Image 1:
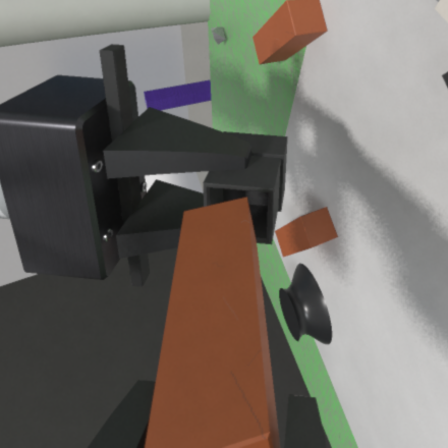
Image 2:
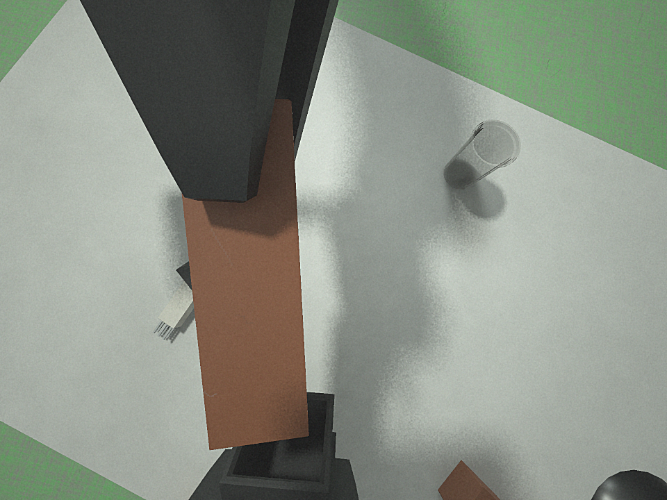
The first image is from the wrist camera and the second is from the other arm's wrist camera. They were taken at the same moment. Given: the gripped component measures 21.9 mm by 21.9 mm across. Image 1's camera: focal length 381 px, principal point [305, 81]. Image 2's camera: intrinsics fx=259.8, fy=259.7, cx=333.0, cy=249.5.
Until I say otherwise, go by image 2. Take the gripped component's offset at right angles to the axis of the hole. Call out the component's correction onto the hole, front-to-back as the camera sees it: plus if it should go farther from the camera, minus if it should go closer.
+1.7 mm

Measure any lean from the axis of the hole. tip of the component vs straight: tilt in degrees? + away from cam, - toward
-15°

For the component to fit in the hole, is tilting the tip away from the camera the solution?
Yes

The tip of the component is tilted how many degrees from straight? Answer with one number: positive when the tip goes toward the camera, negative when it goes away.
+15°

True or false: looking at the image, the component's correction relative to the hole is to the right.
True

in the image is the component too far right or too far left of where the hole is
too far left

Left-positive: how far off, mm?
5.0 mm

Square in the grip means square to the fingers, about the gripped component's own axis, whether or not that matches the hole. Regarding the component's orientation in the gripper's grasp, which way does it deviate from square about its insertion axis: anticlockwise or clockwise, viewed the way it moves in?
Anticlockwise

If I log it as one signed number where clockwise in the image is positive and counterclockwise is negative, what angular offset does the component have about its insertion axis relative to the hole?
-11°
